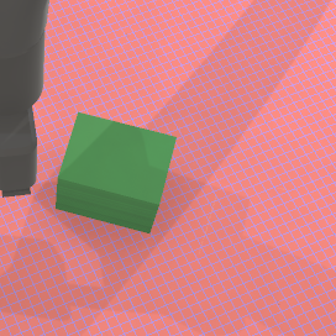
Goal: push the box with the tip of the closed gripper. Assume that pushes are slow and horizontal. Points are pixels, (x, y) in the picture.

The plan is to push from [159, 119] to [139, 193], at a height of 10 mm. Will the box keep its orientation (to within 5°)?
No
